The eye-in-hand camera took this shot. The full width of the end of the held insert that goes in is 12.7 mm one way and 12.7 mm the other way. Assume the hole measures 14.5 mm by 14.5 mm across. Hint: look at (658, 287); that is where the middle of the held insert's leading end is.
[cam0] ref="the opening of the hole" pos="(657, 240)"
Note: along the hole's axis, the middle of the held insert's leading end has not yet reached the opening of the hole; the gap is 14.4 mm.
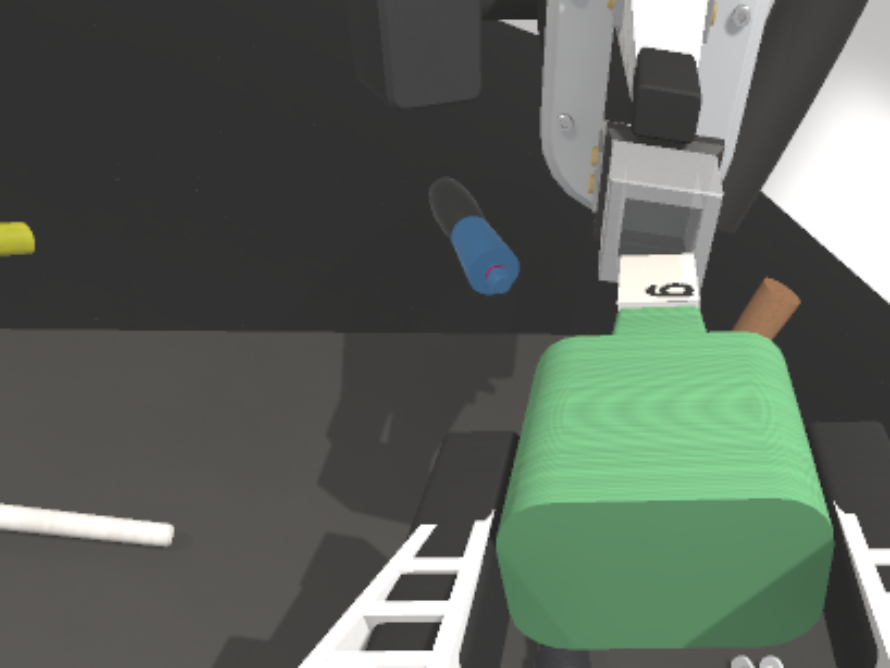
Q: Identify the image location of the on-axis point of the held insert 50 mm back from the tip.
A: (661, 451)

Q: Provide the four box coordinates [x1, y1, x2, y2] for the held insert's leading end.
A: [622, 254, 692, 319]

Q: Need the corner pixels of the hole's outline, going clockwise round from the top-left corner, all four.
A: (625, 198), (702, 209), (687, 278), (615, 268)

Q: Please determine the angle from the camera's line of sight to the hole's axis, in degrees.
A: 27.7°

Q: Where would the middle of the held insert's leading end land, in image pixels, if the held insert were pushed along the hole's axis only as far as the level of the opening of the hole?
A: (656, 248)

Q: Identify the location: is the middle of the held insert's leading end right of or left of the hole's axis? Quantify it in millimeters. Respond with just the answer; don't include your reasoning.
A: left, 0.2 mm

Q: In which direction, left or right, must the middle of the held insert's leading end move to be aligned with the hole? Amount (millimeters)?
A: right, 0.2 mm

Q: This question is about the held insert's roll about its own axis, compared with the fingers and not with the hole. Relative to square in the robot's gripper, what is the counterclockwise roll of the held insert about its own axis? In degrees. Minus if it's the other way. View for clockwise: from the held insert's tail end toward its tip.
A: 0.0

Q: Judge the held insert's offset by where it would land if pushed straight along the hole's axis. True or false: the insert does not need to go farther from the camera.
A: True

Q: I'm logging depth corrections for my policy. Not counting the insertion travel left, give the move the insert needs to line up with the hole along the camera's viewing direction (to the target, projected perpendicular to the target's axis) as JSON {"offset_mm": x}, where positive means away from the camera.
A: {"offset_mm": -1.7}

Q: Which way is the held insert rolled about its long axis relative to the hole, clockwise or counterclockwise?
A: counterclockwise

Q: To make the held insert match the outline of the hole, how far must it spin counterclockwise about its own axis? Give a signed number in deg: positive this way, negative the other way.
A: -10.8

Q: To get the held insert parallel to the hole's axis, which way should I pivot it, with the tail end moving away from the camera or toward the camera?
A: away

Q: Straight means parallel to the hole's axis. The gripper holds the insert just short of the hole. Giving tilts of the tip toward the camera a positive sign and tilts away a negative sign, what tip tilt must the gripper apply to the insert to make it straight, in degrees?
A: +7.3°

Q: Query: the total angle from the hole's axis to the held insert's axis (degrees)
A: 7.3°
